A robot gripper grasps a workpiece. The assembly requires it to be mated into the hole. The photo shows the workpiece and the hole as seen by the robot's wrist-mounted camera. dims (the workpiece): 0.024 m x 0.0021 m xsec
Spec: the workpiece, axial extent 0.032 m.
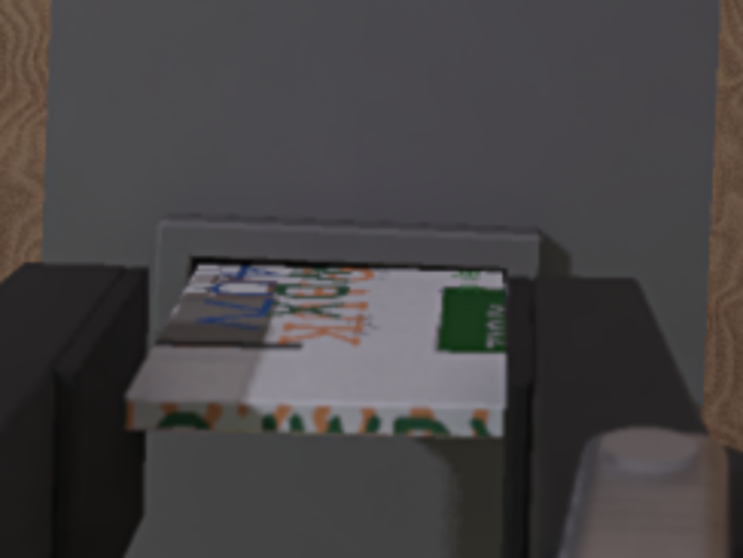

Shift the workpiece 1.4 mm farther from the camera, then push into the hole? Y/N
Yes. It's already straight, so go ahead.
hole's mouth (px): (348, 286)
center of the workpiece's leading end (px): (350, 281)
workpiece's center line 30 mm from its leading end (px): (317, 408)
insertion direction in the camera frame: [-0.01, -0.02, 1.00]
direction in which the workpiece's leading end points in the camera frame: [-0.02, -0.02, 1.00]
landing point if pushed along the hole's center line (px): (354, 270)
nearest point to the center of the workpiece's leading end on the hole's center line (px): (345, 298)
